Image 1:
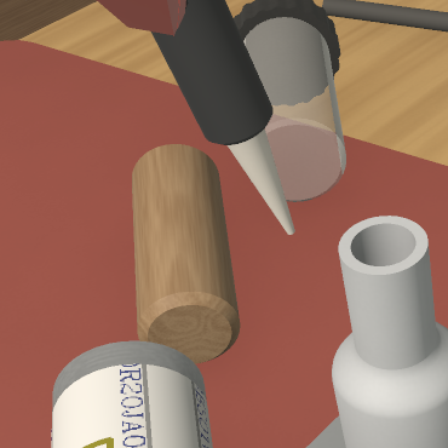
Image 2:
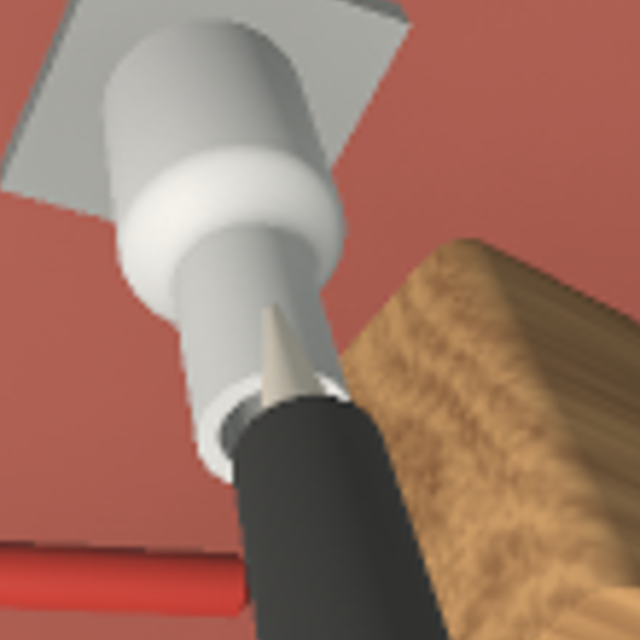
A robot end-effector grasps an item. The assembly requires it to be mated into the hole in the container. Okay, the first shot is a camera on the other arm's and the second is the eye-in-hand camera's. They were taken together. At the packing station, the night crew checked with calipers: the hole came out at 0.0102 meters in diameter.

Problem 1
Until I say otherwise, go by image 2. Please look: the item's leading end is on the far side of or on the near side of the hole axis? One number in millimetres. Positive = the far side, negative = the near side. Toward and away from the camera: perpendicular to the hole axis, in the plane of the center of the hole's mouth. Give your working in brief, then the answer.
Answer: Image 2: tip at [272, 310], hole at [276, 431]
Image 1: tip at [291, 232], hole at [383, 244]
Let g be the gap along the axis, d the offset away from image 2's camera, and s the offset to the right in image 2
s ≈ 2.1 mm
In image 2 it looks -9.4 mm out along the axis: 0.71 g + 0.71 d - 0.01 s = -9.4
In image 1 it looks -14.1 mm across the axis (right is positive): 0.99 d + 0.16 s = -14.1
Solving: g = 1.4 mm, d = -14.6 mm
So: -14.6

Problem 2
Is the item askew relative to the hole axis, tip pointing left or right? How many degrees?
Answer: 0 deg

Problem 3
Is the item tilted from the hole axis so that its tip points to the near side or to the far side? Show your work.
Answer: Tip at [272, 310]
30 mm back along its center line: [328, 541]
If it were straight, that would be at [346, 608]
The difference has a component of 61.4 px to the near side
At about 10.46 px/mm, that's 61.4 / 10.46 = 5.9 mm
Its back end leans asin(5.9 / 30) = 11° that way, so its tip points to the far side
So: Far side
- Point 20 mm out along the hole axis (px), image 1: [369, 137]
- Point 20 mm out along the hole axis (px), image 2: [318, 616]
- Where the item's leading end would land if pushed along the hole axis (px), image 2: [270, 300]
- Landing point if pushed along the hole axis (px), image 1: [292, 238]

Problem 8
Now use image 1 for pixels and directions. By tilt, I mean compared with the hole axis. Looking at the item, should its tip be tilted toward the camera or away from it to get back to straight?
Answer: away

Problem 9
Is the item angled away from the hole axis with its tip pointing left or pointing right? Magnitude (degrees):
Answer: 11 deg right

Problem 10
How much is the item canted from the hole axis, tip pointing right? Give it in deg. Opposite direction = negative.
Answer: 11
